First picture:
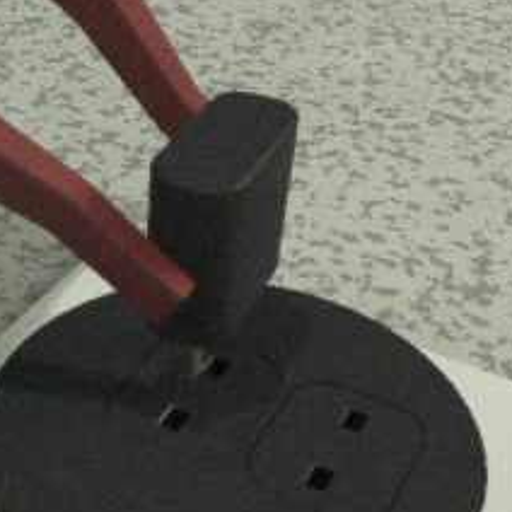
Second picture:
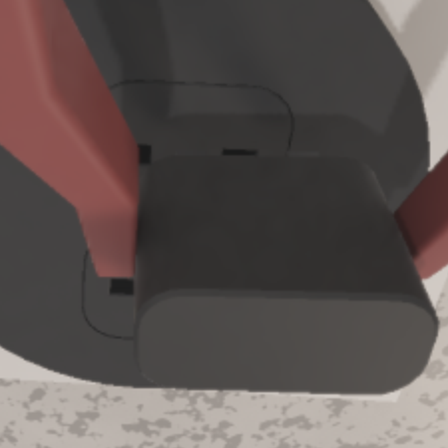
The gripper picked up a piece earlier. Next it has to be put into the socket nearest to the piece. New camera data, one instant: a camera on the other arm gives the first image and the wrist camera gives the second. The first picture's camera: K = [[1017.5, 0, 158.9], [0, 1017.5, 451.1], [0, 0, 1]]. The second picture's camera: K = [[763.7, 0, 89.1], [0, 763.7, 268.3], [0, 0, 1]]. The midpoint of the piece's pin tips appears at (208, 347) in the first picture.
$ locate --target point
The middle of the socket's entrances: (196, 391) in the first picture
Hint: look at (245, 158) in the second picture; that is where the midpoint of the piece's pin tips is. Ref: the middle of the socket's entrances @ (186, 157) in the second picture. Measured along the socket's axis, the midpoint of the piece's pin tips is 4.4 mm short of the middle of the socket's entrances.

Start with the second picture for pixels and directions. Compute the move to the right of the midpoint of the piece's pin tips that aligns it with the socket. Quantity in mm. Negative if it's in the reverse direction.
-12.0

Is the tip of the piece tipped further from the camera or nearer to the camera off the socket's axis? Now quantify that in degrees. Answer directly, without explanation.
1° further

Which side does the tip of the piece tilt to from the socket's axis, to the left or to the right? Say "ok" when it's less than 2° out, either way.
ok

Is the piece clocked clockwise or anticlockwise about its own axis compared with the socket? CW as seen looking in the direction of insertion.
anticlockwise
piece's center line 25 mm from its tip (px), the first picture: (216, 262)
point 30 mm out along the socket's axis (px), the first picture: (206, 288)
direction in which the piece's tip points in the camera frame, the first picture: [-0.04, 0.71, 0.71]
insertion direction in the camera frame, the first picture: [-0.05, 0.71, 0.70]
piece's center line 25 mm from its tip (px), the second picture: (258, 227)
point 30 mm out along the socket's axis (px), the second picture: (193, 241)
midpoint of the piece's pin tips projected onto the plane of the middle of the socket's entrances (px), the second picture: (243, 147)
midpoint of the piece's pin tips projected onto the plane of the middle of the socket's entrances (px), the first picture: (206, 361)

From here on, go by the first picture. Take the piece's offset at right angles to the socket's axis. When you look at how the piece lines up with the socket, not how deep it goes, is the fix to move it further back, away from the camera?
No

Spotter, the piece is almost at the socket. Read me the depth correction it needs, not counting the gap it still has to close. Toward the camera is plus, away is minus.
+11.9 mm
